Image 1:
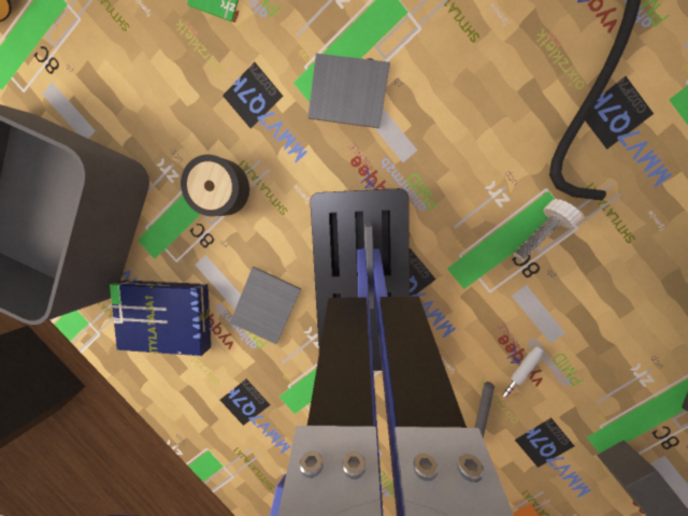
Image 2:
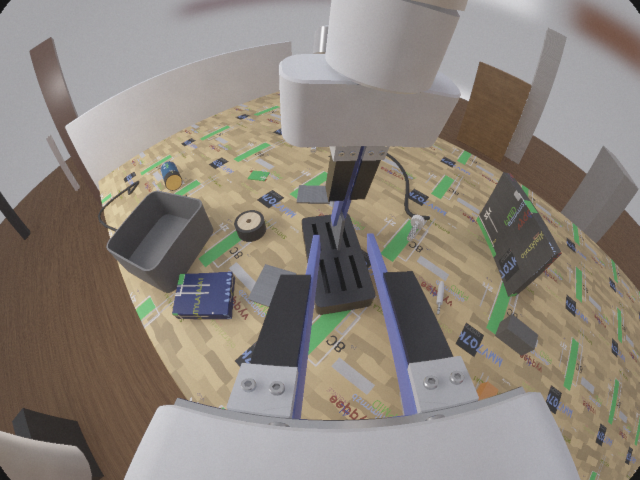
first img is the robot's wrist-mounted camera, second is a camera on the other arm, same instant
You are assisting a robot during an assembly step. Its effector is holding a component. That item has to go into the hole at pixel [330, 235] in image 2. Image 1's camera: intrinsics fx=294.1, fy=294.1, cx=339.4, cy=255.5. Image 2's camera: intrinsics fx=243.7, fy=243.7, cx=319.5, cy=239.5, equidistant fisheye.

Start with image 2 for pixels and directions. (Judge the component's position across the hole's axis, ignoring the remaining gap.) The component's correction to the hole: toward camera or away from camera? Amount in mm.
Away from camera, 3.8 mm.
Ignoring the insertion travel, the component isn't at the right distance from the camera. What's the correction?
Move it farther from the camera.
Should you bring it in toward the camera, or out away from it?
Out away from it
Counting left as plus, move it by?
5.7 mm
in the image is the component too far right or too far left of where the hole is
too far right
